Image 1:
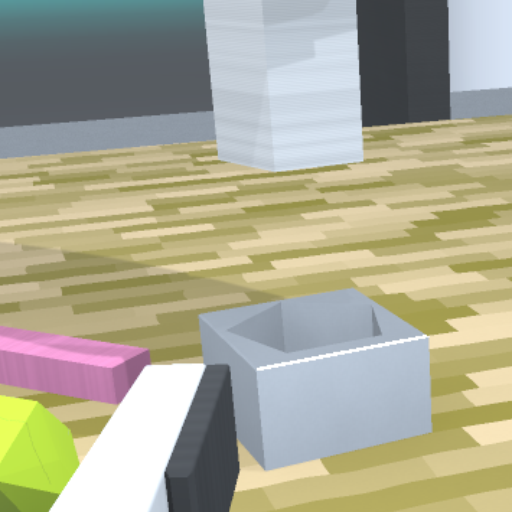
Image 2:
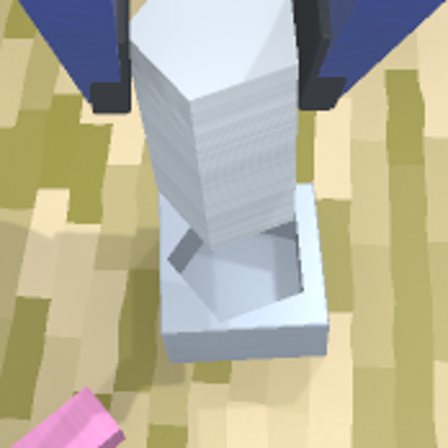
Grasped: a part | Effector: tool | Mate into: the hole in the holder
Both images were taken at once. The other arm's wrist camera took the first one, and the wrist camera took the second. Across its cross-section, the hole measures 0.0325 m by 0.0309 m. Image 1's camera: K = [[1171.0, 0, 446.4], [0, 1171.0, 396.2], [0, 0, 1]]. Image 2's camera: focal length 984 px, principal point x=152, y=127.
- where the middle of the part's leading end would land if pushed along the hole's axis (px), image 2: x=237, y=254
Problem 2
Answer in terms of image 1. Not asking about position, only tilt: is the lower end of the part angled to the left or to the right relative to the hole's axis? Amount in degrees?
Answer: 0°
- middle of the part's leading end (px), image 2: x=230, y=184
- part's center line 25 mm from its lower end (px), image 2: x=224, y=118
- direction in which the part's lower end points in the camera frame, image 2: [0.11, 0.53, 0.84]
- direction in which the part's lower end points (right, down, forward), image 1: [0.02, 0.92, 0.39]
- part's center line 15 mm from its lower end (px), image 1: x=291, y=76
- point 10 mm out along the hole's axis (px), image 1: x=306, y=277
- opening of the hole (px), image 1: x=309, y=324
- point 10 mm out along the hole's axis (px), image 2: x=238, y=236
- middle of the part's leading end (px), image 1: x=296, y=155
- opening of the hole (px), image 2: x=239, y=254
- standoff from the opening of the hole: 34.3 mm
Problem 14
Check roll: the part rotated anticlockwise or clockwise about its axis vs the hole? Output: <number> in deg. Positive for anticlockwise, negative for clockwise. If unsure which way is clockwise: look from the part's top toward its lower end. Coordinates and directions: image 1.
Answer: 0
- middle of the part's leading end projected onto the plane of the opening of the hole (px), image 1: x=308, y=323
